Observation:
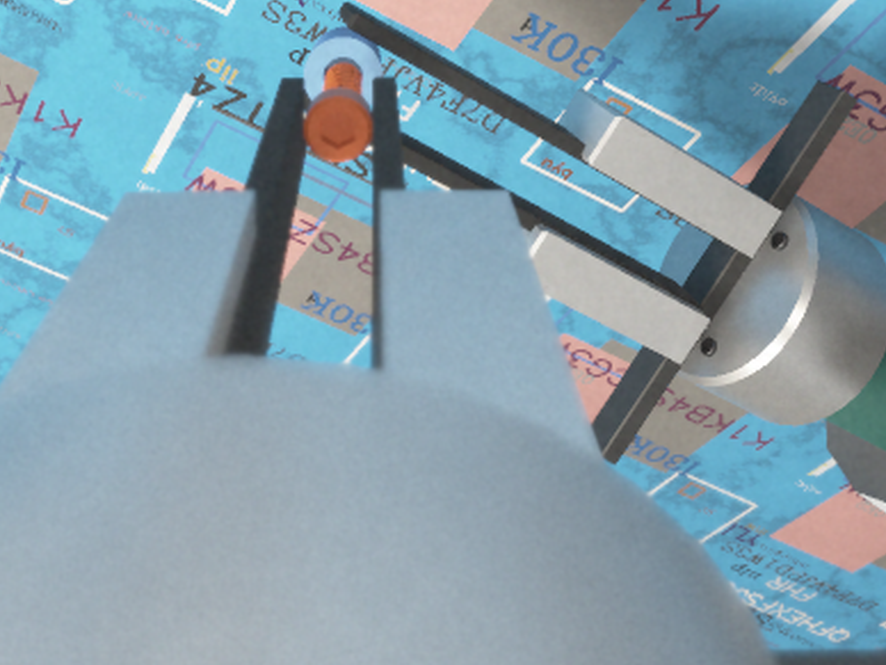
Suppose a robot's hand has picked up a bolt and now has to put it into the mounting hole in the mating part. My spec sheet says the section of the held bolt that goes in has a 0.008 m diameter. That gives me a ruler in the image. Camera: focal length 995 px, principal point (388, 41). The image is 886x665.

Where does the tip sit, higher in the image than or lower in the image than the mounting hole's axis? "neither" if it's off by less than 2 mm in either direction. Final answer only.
neither

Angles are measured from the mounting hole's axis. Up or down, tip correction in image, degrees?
Down 7°

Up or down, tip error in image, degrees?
Up 7°

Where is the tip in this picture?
(343, 79)

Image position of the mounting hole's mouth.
(343, 76)

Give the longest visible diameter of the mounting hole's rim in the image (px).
40 px

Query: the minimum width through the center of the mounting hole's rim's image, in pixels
39 px

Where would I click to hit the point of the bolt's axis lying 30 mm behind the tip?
(338, 123)

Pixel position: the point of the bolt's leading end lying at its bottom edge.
(343, 97)

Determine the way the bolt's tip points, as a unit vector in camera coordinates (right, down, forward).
[-0.01, -0.23, 0.97]

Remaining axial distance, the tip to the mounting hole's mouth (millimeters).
Hard to tell from nearly end-on: about 2 to 25 mm. A side view would help.

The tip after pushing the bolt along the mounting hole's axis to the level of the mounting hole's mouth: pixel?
(344, 73)

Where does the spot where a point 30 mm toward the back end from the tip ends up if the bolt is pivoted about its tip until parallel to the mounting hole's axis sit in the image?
(339, 104)

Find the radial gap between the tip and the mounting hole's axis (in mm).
0.8 mm
